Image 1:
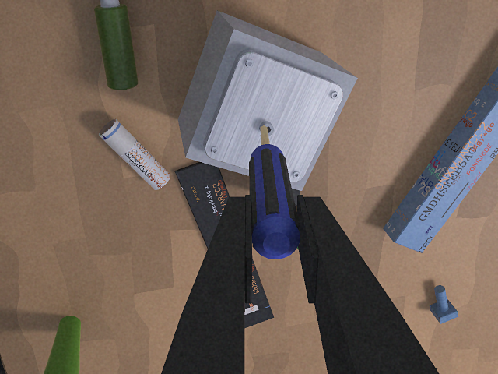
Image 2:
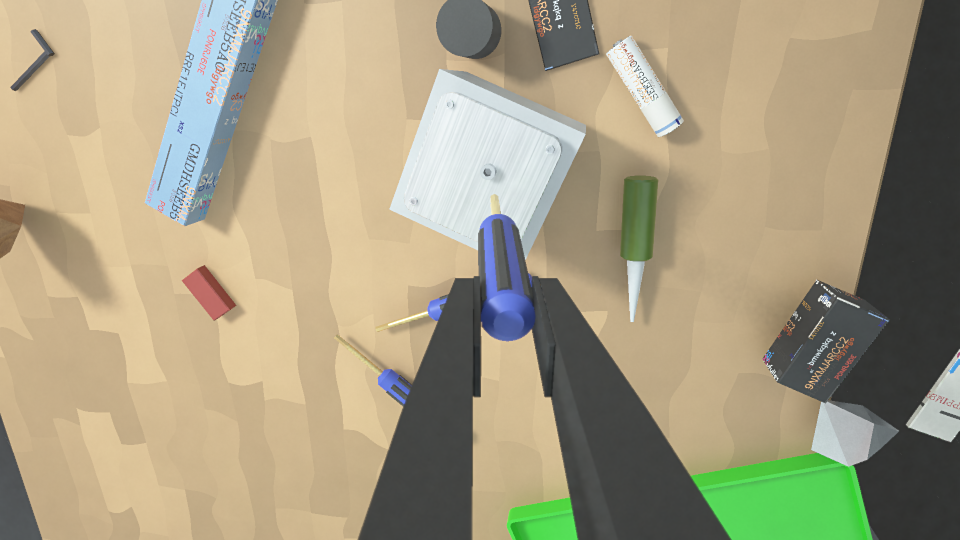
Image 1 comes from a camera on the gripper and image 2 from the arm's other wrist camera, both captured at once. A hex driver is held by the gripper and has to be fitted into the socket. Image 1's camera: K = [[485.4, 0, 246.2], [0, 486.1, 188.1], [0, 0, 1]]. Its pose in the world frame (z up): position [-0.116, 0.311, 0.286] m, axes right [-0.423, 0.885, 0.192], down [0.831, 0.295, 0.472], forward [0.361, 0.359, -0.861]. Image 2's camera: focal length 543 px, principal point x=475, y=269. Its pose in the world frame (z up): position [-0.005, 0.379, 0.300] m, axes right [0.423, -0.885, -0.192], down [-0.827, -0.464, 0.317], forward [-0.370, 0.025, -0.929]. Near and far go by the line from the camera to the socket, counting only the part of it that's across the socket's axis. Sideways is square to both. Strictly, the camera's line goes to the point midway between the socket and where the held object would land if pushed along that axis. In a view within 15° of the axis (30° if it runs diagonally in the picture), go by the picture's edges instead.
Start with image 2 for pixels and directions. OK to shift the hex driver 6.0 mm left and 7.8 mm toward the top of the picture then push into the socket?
No. Tilt the hex driver's rear end 11° left and 5° toward the top of the picture, pivoting on its tip. Twist it 22° clockwise, as seen from its rear end. Then make that move, and slide it straight in.
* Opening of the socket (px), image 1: x=267, y=130
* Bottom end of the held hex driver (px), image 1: x=263, y=128
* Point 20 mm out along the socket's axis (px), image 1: x=277, y=145
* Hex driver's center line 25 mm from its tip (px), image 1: x=265, y=146
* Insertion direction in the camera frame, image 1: [-0.19, -0.47, 0.86]
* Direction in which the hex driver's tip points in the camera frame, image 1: [0.00, -0.40, 0.92]
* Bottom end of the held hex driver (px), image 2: x=494, y=197
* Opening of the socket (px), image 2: x=487, y=172
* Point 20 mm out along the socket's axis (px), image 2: x=479, y=179
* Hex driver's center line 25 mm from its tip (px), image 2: x=496, y=216
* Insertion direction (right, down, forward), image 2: [0.19, -0.32, 0.93]
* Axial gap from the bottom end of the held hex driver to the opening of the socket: 17.2 mm
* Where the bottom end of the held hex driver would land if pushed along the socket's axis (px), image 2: x=500, y=190
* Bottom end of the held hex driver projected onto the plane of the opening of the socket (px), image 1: x=256, y=116
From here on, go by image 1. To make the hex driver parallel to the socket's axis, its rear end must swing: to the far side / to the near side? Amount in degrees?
10° to the far side
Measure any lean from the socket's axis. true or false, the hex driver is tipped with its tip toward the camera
false
